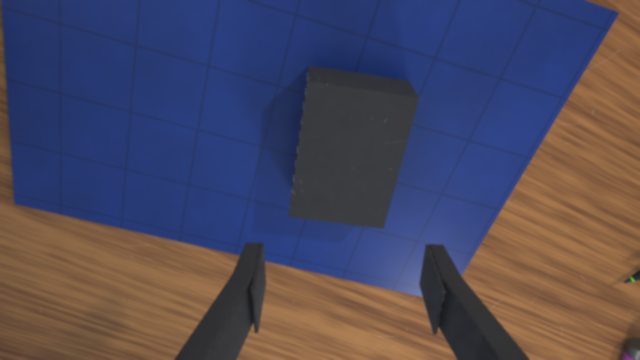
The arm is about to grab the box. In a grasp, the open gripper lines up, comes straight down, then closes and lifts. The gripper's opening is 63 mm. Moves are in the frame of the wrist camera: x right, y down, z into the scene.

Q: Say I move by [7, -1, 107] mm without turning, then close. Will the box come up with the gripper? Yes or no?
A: No
